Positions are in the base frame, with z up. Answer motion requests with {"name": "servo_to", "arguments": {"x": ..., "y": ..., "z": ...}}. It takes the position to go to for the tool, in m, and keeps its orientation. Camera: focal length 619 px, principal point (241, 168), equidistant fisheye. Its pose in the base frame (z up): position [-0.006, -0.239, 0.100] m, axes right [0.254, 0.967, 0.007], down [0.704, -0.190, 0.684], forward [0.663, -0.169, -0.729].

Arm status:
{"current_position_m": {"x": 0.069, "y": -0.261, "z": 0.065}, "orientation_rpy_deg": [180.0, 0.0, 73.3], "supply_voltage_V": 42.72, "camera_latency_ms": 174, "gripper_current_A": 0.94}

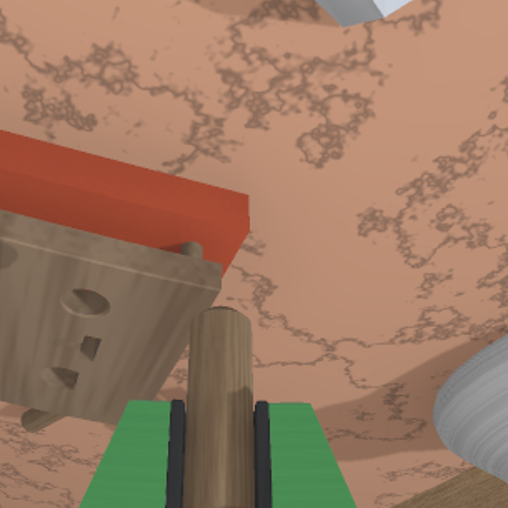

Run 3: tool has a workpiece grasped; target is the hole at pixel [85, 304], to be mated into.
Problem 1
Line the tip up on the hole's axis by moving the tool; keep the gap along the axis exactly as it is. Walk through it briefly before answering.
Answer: Now at {"x": 0.069, "y": -0.261, "z": 0.065}
Move by {"x": 0.023, "y": -0.038, "z": 0.000}
x: 0.069 + 0.023 = 0.092
y: -0.261 - 0.038 = -0.299
z: 0.065 + 0.000 = 0.065
So: {"name": "servo_to", "arguments": {"x": 0.092, "y": -0.299, "z": 0.065}}
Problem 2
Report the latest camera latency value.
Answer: 174 ms
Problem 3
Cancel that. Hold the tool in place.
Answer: {"name": "servo_to", "arguments": {"x": 0.069, "y": -0.261, "z": 0.065}}
